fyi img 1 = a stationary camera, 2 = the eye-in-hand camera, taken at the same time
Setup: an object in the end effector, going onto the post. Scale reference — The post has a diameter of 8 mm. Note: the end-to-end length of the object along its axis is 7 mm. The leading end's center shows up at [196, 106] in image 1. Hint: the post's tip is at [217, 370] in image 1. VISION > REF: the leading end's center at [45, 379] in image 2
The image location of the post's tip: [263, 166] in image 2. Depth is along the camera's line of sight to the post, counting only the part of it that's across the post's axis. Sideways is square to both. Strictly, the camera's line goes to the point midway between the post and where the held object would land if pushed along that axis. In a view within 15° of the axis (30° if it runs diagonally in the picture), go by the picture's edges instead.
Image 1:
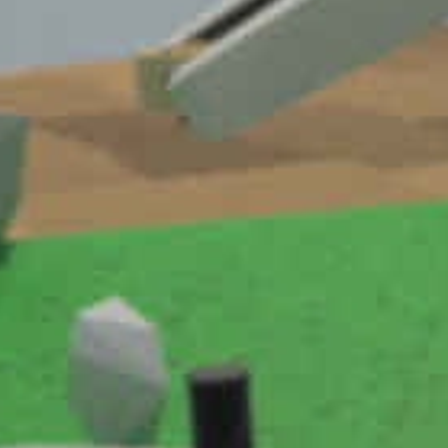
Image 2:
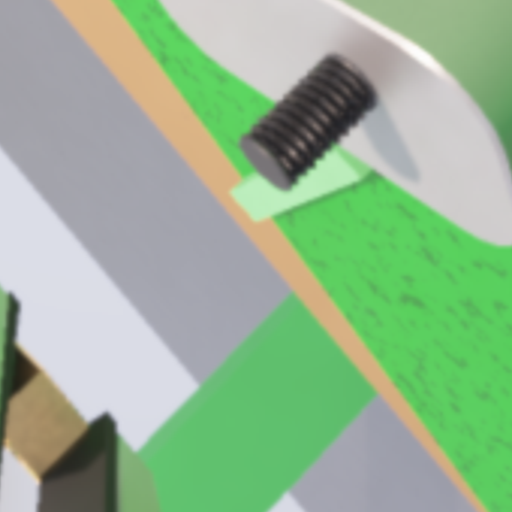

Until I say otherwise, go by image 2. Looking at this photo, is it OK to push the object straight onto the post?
Yes. It's lined up and straight, so slide it straight on.
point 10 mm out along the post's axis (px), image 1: [210, 285]
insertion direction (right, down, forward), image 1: [0.08, 0.99, 0.08]
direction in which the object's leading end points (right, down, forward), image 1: [0.08, 0.99, 0.08]
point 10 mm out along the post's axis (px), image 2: [196, 232]
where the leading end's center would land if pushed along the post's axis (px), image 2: [263, 166]
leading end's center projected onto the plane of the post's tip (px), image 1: [217, 370]
